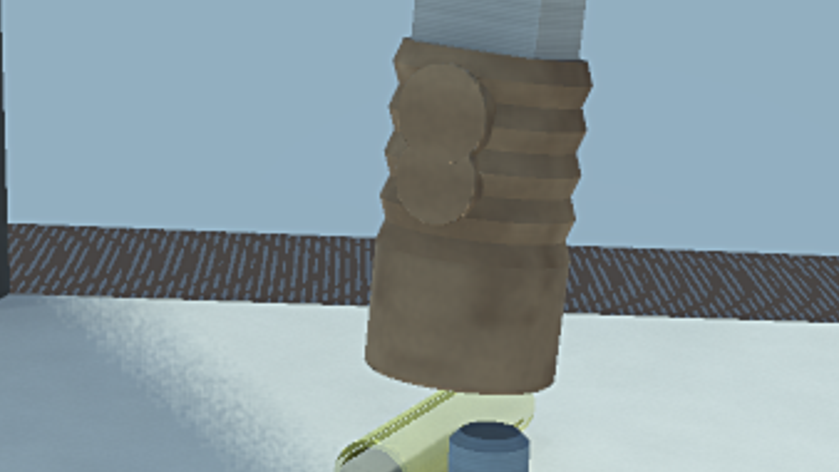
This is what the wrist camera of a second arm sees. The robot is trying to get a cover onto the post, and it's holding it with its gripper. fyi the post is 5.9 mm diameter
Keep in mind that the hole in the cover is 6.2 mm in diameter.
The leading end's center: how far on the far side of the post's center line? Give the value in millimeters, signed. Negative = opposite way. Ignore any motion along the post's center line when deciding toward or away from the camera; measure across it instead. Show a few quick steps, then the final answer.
Leading end at (459, 372), post at (490, 430)
Gap along the axis ≈ 3.5 mm
Pushed straight on, it lands at (457, 418)
Its miss has a component of 10.0 px away from the camera
Scale that way ≈ 4.23 px/mm
Offset = 10.0 / 4.23 = 2.4 mm
So: 2.4
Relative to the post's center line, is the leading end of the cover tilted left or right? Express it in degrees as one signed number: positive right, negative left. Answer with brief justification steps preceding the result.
Leading end at (459, 372)
20 mm back along its center line: (491, 92)
If it were straight, that would be at (471, 93)
The difference has a component of 19.2 px right
At about 14.43 px/mm, that's 19.2 / 14.43 = 1.3 mm
Its top leans asin(1.3 / 20) = 4° that way, so its leading end points left
So: -4
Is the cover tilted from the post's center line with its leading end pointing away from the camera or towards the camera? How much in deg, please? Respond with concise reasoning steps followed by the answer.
If it were straight, the cover would be seen about 74° from end-on
It's seen about 78° from end-on
Its top leans 78 - 74 = 4° away from the camera, so its leading end points towards the camera
So: 4° towards
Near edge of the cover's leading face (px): (458, 393)
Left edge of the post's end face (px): (460, 428)
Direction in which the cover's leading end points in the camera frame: [-0.13, 0.95, 0.29]
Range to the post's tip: 14.6 cm
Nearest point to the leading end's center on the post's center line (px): (492, 384)
